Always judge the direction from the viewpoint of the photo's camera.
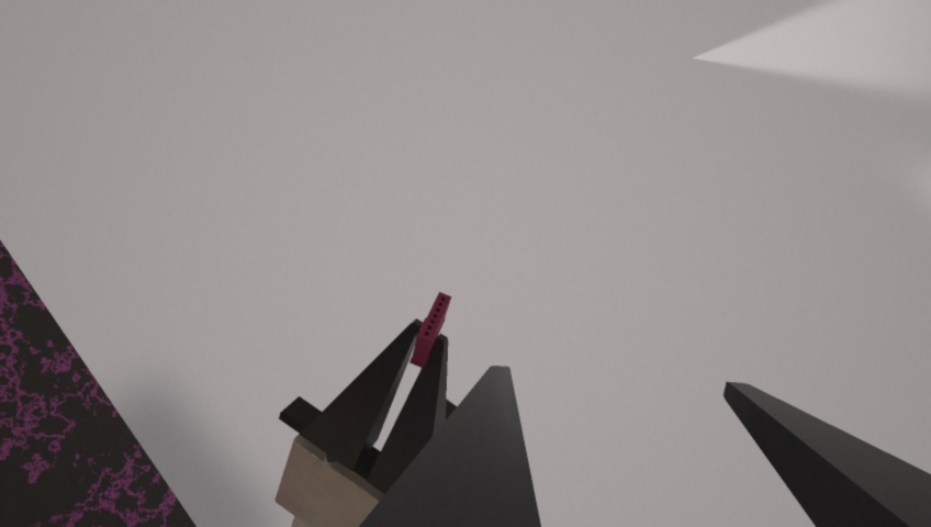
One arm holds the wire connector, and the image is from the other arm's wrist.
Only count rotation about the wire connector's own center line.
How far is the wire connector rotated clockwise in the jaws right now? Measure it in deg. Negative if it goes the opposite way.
-11
